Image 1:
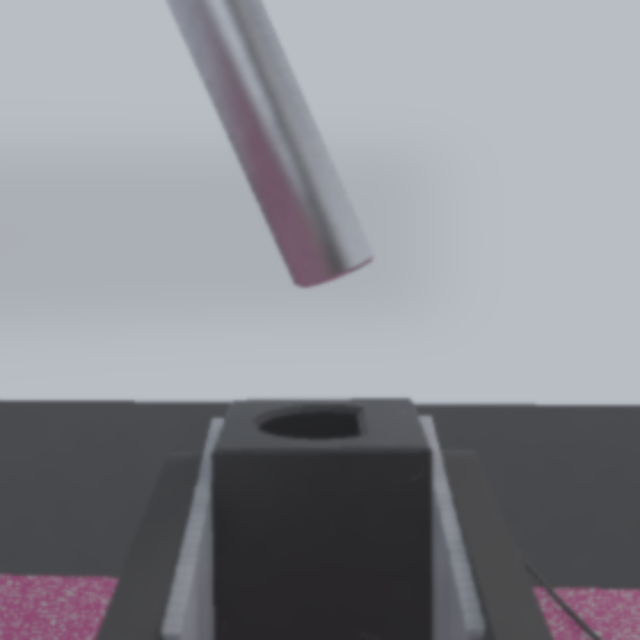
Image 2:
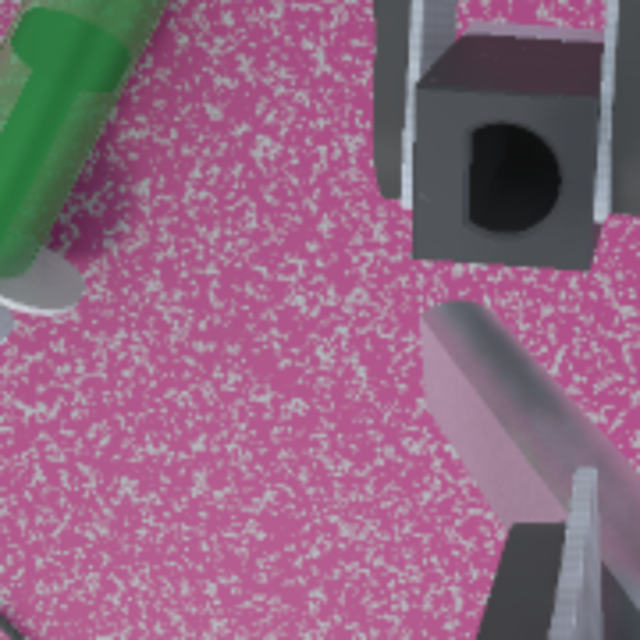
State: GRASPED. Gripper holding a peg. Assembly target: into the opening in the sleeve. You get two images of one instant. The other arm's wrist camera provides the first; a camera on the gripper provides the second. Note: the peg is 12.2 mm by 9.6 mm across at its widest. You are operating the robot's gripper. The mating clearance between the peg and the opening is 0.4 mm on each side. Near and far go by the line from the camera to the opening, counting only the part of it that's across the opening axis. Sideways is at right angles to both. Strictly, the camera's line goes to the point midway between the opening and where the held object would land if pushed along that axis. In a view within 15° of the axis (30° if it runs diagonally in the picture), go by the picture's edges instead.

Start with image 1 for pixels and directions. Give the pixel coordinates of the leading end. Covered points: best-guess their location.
(343, 267)

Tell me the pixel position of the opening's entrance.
(321, 420)

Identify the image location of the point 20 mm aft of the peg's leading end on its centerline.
(273, 109)

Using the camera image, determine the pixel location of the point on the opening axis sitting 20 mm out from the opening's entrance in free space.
(319, 225)

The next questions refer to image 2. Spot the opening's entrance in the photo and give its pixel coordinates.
(503, 180)

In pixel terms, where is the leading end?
(453, 353)

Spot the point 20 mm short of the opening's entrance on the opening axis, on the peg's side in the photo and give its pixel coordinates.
(473, 235)

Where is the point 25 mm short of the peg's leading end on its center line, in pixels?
(517, 438)

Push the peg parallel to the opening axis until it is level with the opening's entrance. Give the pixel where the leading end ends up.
(475, 306)

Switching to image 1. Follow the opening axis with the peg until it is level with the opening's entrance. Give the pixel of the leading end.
(344, 387)

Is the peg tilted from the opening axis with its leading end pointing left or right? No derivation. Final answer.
Right

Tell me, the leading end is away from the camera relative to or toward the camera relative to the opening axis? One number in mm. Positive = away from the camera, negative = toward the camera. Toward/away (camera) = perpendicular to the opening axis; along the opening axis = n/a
15.3

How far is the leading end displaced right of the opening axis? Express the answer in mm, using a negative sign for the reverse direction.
2.5

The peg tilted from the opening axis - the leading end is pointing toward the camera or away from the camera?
Away

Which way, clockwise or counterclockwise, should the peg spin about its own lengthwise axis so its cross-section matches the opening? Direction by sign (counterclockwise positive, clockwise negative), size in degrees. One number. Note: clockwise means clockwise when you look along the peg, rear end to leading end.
-4.5

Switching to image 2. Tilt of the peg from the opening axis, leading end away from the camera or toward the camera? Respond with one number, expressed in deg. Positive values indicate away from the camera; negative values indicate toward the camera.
13.6

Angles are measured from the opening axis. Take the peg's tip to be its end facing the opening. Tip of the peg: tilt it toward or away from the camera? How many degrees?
Toward, 13.6°
